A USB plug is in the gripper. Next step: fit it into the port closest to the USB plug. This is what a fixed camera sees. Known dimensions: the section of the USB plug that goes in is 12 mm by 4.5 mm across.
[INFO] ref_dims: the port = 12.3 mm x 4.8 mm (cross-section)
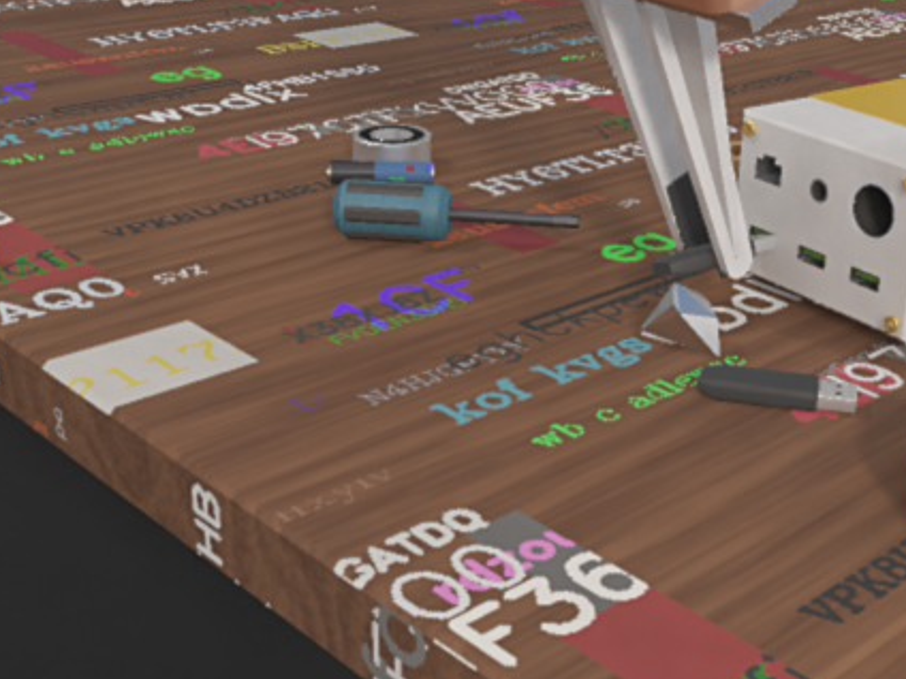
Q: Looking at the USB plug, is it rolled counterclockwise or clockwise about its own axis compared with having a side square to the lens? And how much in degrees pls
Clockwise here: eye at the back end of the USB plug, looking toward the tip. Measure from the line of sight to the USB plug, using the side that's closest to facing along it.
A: clockwise, 9.8°

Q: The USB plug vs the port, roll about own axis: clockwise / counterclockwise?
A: counterclockwise

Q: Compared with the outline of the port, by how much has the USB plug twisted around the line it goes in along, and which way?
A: Anticlockwise, 18.3°.

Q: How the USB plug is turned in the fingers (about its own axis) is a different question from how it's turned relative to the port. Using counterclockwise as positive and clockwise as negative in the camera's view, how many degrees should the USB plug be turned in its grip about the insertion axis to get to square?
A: -18.3°

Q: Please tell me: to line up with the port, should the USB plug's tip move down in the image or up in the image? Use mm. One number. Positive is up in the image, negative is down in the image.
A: 1.9

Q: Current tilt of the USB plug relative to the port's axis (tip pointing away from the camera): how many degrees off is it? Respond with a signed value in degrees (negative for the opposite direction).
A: -1.4
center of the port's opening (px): (762, 236)
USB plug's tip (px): (765, 241)
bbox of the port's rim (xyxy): [749, 225, 775, 248]
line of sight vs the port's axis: 46.5°
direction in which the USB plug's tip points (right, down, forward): [0.78, -0.23, 0.59]
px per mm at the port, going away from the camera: 1.9
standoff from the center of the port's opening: 0.3 mm
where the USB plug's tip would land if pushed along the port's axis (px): (766, 241)
